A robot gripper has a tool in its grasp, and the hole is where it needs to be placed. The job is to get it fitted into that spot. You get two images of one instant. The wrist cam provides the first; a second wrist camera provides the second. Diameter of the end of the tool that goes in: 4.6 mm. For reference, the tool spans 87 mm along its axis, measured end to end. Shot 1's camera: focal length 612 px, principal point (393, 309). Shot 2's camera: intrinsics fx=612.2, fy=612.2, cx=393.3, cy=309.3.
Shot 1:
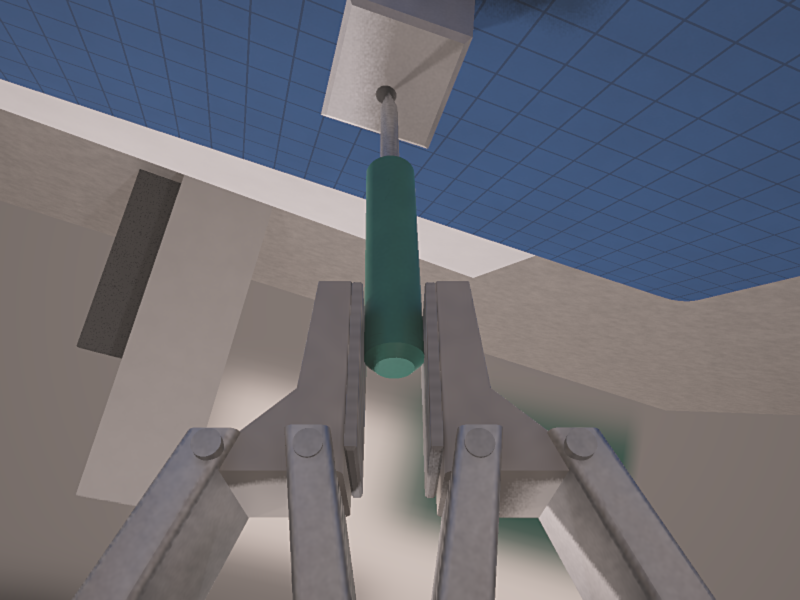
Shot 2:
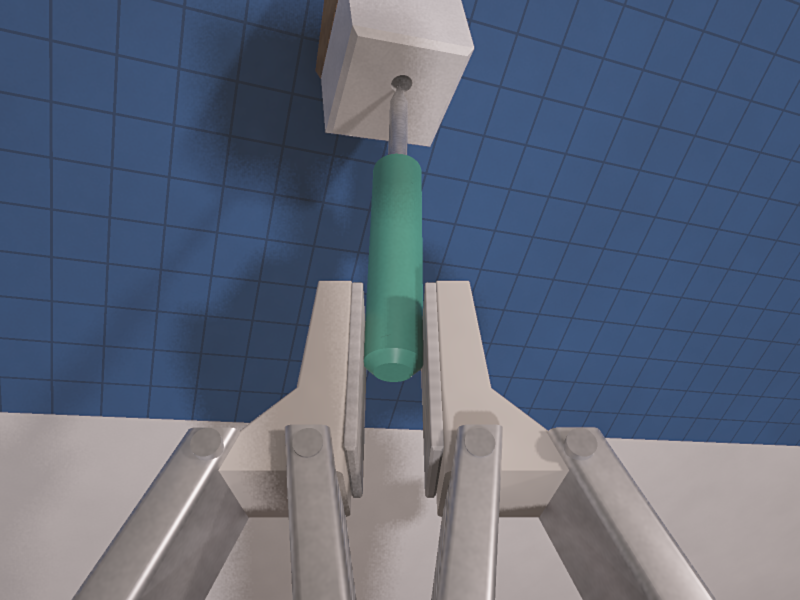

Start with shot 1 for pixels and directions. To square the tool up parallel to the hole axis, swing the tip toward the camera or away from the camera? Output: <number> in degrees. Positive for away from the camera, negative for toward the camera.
2
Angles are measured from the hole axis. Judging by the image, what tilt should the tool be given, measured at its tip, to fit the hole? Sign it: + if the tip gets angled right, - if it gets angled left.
8°
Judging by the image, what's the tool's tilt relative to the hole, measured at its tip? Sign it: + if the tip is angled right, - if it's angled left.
-8°
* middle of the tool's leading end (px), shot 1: (388, 93)
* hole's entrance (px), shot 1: (386, 95)
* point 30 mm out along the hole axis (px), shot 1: (370, 161)
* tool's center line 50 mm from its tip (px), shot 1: (391, 226)
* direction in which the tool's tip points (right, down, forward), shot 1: [-0.02, -0.80, 0.60]
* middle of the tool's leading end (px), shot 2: (399, 86)
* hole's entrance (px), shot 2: (401, 83)
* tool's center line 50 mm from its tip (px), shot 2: (396, 226)
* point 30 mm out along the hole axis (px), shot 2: (416, 167)
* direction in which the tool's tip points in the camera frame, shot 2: [0.02, -0.83, 0.56]
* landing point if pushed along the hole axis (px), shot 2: (399, 86)
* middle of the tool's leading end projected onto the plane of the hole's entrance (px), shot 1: (388, 93)
